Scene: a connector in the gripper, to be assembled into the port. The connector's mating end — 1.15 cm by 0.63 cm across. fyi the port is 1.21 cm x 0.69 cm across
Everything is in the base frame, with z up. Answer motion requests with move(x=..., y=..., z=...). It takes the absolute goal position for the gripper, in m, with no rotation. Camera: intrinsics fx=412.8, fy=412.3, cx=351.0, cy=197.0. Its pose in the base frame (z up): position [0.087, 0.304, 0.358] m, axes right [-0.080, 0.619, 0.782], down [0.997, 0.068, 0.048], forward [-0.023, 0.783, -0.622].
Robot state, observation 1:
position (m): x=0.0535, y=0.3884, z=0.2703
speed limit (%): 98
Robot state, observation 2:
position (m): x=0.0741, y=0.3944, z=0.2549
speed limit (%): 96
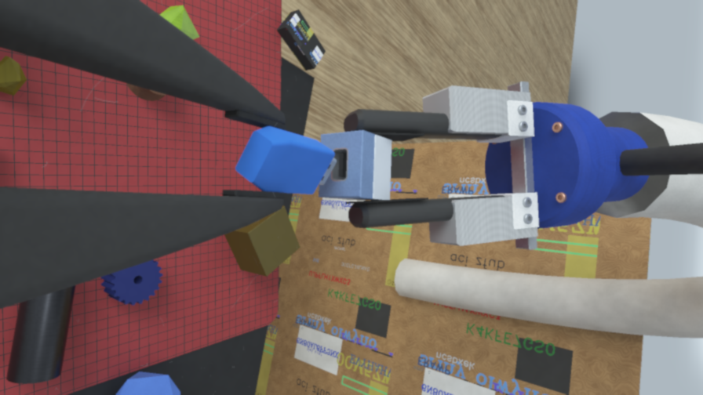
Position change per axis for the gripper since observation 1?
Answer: x=0.0206, y=0.0060, z=-0.0154

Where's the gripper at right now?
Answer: x=0.0741, y=0.3944, z=0.2549

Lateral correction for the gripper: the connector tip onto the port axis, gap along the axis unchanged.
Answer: move(x=0.0716, y=0.3946, z=0.2576)
